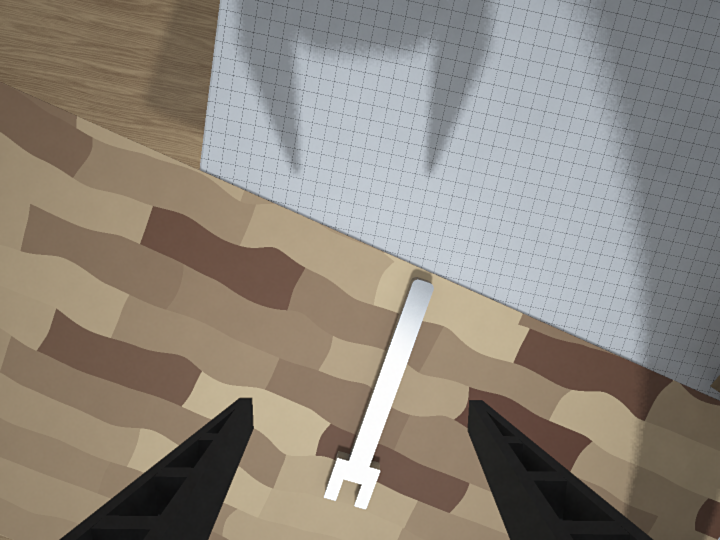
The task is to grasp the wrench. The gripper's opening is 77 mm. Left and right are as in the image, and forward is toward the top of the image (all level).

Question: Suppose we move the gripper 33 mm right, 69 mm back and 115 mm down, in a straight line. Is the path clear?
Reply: Yes
